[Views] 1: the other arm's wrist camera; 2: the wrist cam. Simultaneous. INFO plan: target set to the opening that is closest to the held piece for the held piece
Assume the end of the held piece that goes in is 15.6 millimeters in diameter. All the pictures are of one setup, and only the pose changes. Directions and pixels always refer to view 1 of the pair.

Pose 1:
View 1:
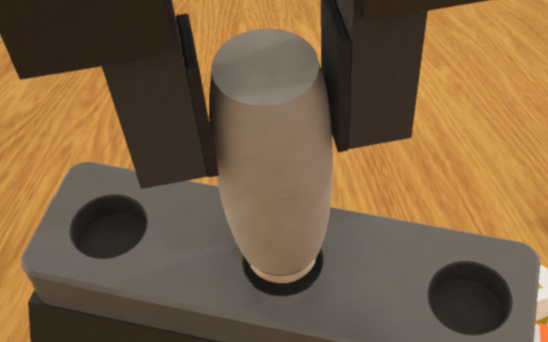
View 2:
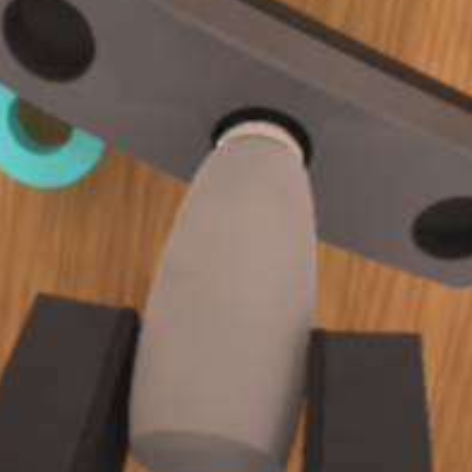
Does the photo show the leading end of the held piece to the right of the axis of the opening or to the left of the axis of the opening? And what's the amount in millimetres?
0.0 mm

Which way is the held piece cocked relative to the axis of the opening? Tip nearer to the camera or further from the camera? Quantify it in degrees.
0.0°

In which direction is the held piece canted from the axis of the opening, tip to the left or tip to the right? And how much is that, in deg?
0.0°
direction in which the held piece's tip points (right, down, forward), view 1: [0.02, 0.58, 0.82]

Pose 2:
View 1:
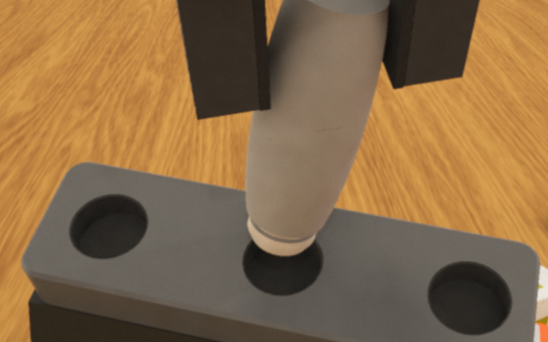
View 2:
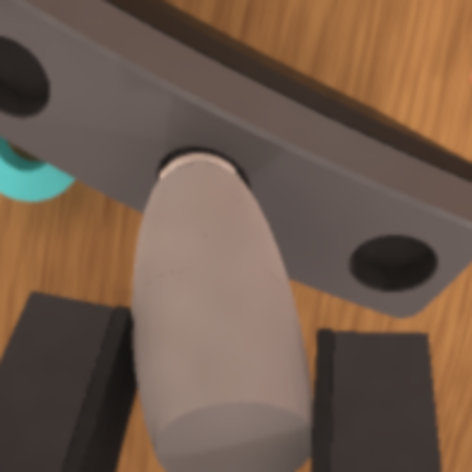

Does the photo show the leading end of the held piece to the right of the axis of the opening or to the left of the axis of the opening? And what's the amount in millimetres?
left, 0.1 mm

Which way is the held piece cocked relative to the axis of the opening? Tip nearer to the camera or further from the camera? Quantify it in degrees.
nearer, 12.6°

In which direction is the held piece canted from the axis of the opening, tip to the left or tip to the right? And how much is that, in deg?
left, 14.0°
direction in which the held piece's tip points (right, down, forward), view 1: [-0.20, 0.74, 0.64]

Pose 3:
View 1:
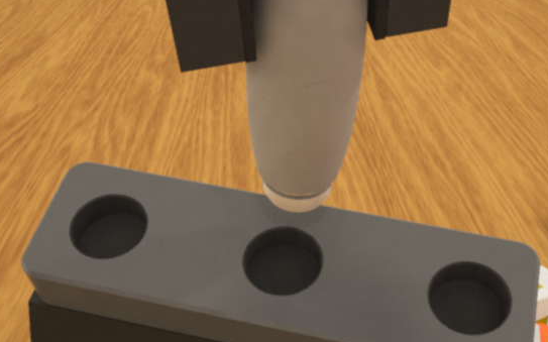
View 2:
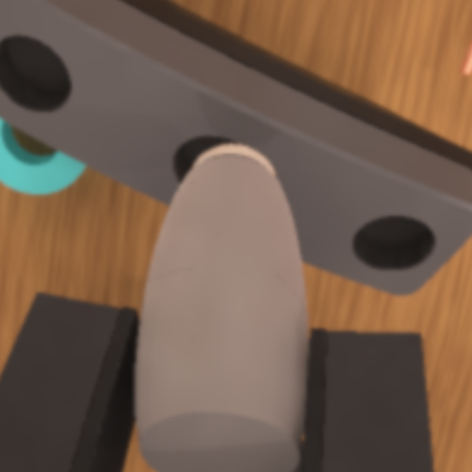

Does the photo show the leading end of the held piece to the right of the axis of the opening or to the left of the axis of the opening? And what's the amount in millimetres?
right, 4.3 mm

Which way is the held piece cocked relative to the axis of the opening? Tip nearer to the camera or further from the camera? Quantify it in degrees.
nearer, 9.0°

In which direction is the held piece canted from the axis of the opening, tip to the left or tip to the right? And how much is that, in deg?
left, 5.0°
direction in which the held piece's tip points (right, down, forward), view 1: [-0.06, 0.70, 0.71]
